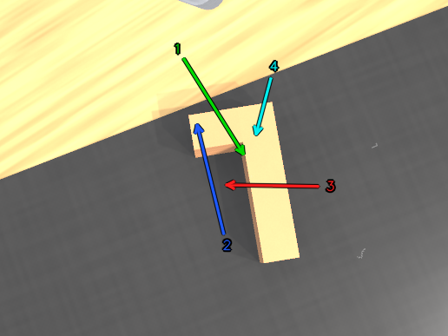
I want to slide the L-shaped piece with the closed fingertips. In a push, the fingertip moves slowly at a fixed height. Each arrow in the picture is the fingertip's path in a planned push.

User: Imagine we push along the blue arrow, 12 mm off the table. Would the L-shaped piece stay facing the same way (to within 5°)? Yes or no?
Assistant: No

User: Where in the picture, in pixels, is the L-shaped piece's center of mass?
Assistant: [253, 172]

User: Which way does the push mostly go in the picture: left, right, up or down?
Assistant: up

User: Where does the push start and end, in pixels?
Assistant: From [223, 233] to [197, 125]
